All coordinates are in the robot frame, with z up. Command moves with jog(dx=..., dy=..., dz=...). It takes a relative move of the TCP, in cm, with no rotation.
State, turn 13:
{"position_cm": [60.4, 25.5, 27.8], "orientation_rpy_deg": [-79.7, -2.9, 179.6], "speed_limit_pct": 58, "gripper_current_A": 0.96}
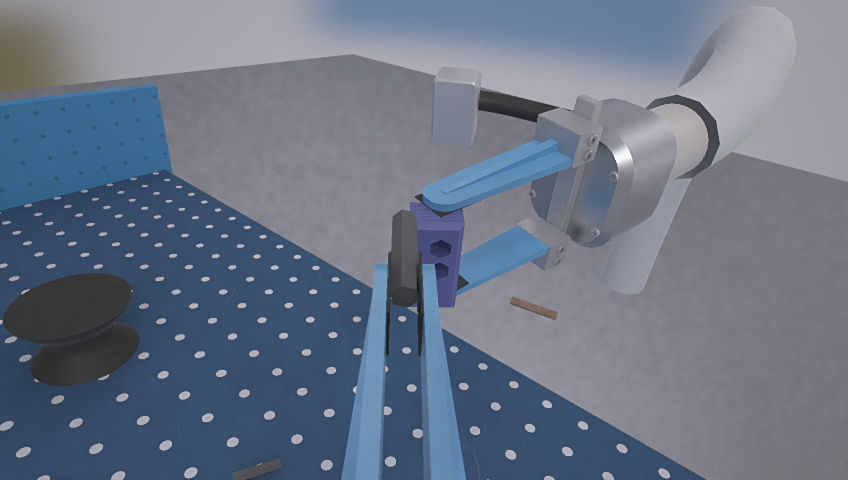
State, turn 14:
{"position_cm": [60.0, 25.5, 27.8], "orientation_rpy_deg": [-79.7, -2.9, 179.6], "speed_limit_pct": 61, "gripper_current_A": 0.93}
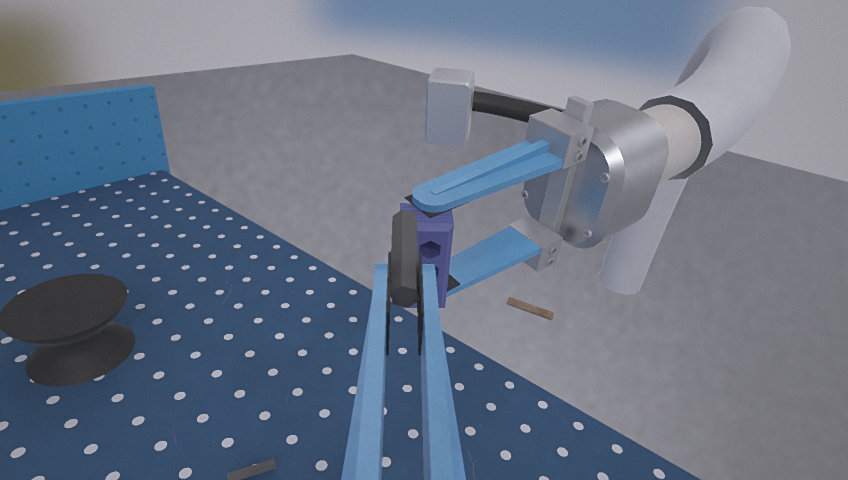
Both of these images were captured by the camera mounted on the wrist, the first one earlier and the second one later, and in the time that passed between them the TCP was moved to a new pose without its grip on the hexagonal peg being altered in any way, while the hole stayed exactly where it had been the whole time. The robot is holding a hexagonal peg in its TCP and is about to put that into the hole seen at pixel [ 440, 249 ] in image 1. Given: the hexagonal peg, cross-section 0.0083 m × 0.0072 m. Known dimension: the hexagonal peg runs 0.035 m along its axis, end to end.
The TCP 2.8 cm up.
jog(dx=0.0, dy=0.0, dz=2.8)
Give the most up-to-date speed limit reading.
61%
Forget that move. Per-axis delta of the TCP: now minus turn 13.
[-0.4, 0.0, 0.0]
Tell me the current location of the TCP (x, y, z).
[60.0, 25.5, 27.8]
